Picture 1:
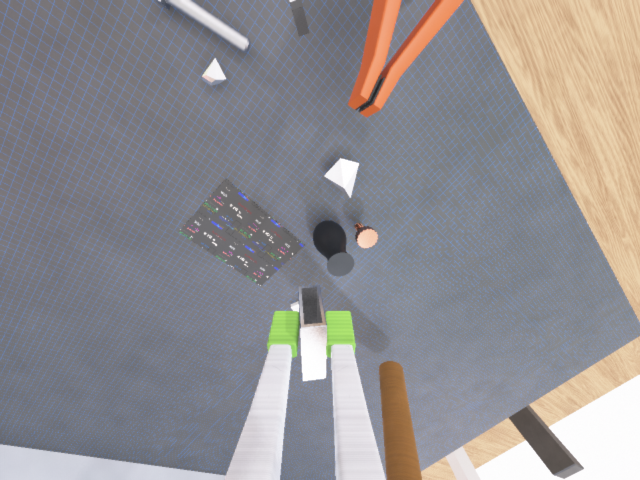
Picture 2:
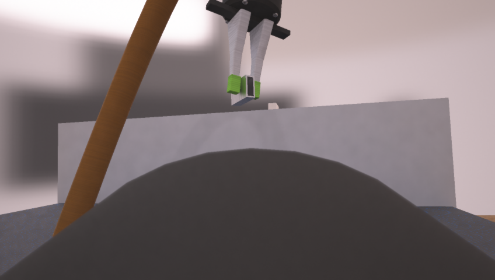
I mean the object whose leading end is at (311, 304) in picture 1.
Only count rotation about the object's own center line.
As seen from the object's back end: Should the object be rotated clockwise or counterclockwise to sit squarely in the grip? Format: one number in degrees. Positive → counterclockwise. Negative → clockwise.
7
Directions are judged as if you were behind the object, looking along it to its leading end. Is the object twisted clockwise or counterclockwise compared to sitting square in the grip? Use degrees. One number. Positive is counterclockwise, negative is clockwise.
-7
